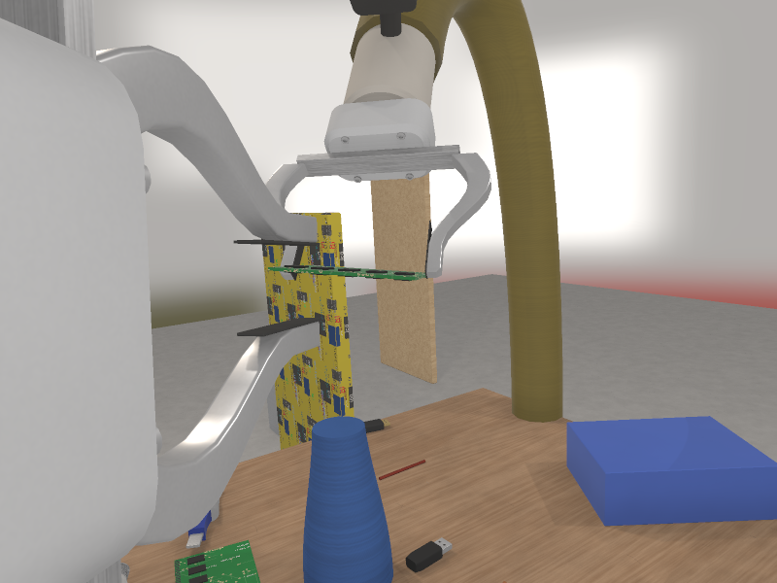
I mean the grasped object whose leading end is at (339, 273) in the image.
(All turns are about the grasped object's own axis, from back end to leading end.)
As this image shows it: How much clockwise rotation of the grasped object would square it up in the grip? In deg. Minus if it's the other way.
-5
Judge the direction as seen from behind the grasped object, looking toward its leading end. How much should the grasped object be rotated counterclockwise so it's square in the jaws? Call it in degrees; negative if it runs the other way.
-5
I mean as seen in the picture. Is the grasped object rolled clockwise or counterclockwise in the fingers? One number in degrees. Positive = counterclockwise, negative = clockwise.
-5
